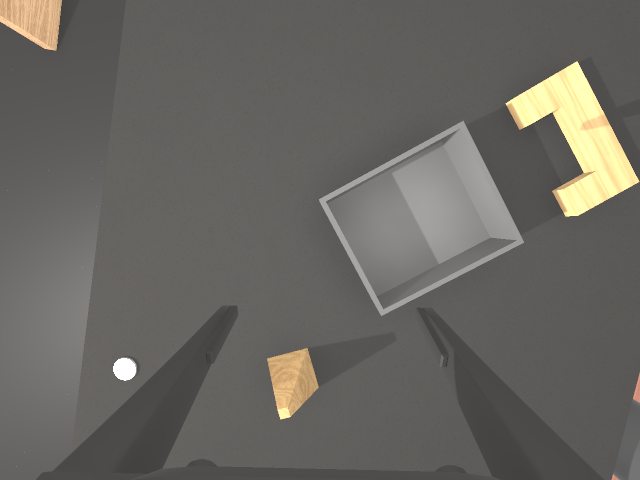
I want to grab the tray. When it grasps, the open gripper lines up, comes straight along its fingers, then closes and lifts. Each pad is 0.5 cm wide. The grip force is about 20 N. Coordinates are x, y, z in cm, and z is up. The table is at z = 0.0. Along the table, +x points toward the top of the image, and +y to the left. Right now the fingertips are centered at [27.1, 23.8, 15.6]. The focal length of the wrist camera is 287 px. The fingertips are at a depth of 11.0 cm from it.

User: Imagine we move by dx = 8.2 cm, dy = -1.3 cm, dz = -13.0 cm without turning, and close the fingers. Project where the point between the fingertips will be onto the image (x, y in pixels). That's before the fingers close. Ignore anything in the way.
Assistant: [342, 163]

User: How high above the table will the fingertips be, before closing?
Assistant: 2.6 cm

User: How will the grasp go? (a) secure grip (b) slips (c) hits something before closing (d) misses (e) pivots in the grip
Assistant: c

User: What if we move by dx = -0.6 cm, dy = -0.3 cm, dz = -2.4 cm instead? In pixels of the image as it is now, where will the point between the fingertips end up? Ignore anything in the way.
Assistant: [331, 307]

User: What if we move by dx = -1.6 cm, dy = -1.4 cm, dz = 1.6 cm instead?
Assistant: [368, 374]

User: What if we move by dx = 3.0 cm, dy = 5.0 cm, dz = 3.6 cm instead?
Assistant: [131, 240]

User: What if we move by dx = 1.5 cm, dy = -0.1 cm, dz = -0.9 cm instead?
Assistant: [328, 269]
